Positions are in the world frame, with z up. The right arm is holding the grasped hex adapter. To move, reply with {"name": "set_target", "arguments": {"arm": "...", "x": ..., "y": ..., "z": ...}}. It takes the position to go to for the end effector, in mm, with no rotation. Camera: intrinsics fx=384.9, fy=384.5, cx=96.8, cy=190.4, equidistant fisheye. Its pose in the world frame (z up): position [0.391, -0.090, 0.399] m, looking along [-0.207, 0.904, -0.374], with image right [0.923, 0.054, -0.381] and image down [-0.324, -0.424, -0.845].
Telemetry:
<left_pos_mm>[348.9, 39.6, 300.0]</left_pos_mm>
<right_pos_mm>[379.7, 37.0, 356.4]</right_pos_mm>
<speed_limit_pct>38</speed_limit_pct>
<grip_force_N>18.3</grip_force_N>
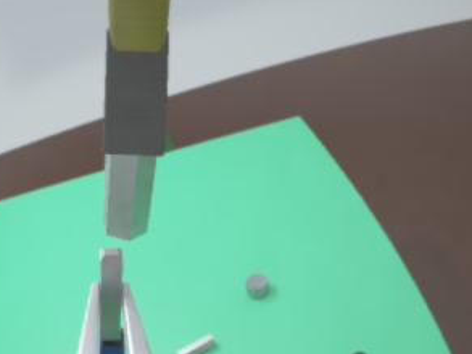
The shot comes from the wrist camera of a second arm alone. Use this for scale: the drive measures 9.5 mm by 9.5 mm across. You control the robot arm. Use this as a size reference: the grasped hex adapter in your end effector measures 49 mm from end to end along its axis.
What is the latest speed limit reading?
38%
